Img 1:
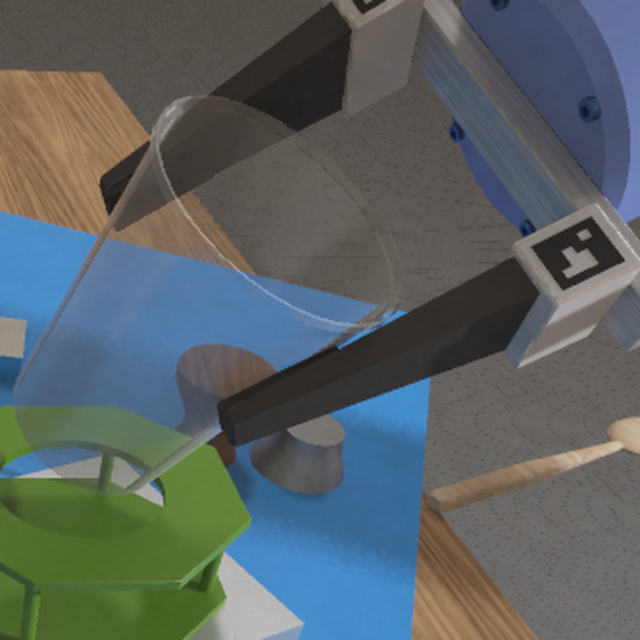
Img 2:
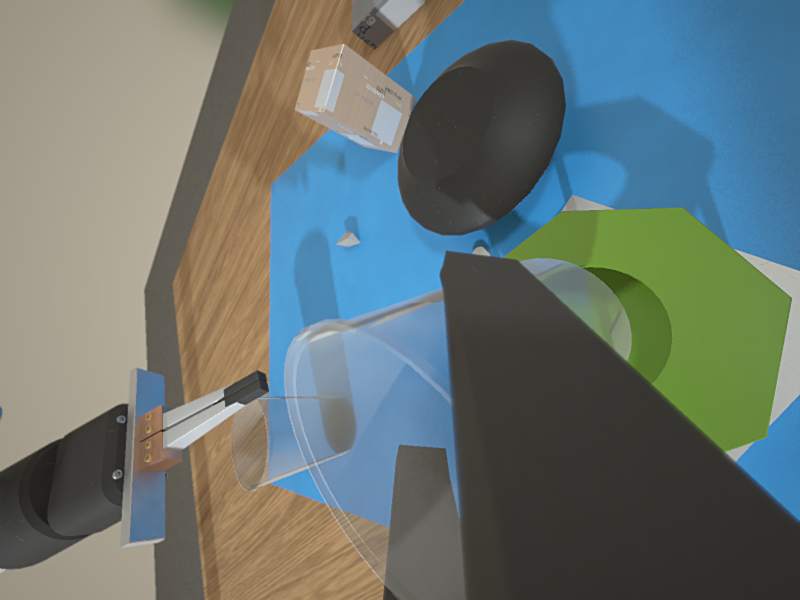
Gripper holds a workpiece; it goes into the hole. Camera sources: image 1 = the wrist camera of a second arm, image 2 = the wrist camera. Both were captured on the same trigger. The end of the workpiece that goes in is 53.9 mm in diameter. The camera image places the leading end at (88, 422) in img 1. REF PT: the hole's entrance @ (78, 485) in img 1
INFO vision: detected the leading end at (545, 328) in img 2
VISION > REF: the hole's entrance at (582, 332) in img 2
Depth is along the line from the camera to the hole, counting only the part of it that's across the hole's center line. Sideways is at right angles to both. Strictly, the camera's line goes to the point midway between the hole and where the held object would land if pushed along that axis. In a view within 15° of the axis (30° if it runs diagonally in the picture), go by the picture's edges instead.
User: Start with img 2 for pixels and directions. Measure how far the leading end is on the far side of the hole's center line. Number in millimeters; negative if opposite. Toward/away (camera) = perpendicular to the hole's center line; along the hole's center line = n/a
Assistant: 4.2
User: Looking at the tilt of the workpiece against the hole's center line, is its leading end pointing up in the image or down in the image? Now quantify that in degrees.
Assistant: 29 degrees up
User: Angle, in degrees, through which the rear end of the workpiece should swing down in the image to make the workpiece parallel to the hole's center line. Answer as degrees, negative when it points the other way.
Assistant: -29
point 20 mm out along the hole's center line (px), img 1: (86, 435)
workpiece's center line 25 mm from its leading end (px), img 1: (133, 373)
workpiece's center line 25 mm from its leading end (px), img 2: (515, 357)
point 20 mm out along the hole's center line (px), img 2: (568, 325)
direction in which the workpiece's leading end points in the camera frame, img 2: [0.69, -0.31, 0.66]
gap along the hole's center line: 28.3 mm
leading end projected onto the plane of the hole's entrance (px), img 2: (567, 337)
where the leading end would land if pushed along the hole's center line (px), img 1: (77, 495)
